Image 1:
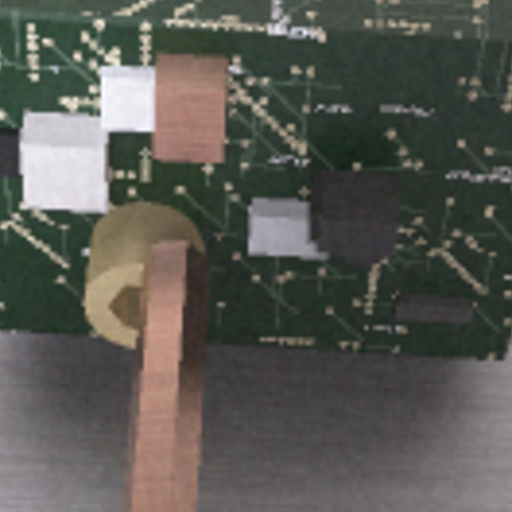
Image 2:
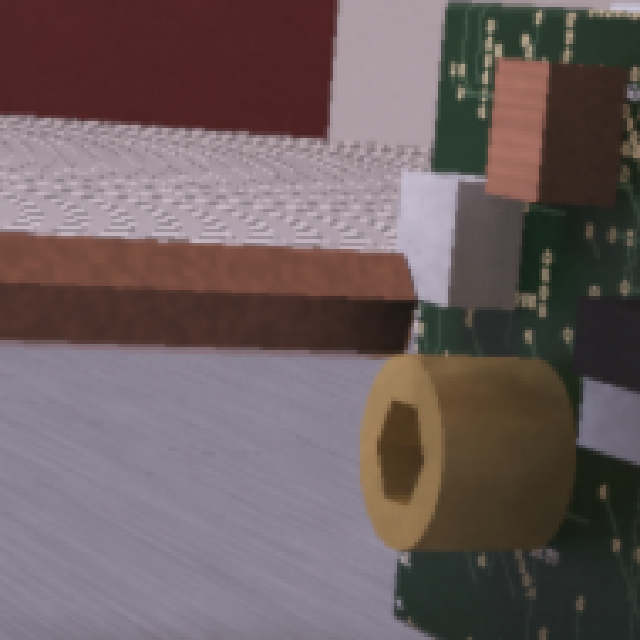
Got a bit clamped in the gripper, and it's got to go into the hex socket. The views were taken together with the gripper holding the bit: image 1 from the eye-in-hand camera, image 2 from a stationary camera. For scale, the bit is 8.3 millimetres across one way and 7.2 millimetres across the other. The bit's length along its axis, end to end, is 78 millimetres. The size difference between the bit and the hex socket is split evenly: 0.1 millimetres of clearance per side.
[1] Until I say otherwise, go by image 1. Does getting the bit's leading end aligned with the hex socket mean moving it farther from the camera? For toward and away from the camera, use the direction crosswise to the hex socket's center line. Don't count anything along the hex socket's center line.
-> Yes
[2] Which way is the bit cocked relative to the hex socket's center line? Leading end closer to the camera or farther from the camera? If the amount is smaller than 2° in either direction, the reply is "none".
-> none
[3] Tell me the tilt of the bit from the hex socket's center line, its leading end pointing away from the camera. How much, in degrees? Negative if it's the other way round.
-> 0
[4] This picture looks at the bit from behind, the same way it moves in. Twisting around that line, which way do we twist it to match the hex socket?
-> Clockwise.
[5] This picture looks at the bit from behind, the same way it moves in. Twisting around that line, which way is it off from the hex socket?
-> Counterclockwise.
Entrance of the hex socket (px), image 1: (141, 308)
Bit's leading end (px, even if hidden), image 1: (176, 262)
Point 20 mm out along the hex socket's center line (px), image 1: (131, 429)
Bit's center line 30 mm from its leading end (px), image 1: (162, 457)
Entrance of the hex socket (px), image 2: (400, 452)
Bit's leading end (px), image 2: (397, 307)
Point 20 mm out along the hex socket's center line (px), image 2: (147, 447)
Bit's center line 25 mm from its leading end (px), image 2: (65, 292)
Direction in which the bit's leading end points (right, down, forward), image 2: [0.91, -0.03, 0.42]
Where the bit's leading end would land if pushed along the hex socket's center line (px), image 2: (438, 308)
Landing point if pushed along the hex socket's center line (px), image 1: (178, 242)
